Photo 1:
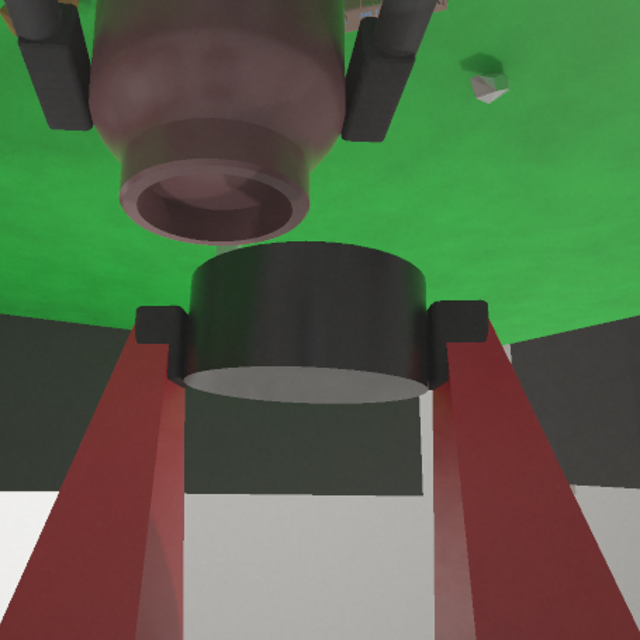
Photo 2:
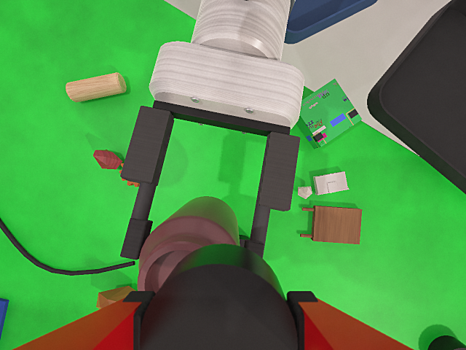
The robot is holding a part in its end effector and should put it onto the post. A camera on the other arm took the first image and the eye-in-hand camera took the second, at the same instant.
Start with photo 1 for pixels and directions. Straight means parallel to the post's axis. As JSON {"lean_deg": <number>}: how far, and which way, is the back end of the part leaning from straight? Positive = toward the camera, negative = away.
{"lean_deg": 3}

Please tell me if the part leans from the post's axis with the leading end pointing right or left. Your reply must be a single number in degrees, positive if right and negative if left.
+2

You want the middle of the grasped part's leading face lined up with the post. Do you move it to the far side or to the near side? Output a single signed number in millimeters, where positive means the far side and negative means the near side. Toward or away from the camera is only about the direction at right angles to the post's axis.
+6.1

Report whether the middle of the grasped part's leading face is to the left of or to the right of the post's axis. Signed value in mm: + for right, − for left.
+20.9

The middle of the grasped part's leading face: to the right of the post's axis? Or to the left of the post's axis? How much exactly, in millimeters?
20.9 mm right

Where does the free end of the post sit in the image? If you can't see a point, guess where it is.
(214, 212)

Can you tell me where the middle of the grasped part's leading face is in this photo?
(304, 288)

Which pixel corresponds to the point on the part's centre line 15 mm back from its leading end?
(302, 355)

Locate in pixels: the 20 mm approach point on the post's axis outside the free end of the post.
(212, 293)

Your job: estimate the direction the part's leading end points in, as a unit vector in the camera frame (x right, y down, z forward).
[0.06, -0.98, 0.21]

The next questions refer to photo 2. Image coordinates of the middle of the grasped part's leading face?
(222, 304)

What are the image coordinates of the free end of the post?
(181, 286)

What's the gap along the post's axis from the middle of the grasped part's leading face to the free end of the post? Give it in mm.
20.4 mm

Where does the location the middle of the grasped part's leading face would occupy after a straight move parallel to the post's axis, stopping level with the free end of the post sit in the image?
(224, 279)

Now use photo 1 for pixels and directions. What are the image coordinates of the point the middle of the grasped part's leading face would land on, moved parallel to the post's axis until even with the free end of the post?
(305, 201)
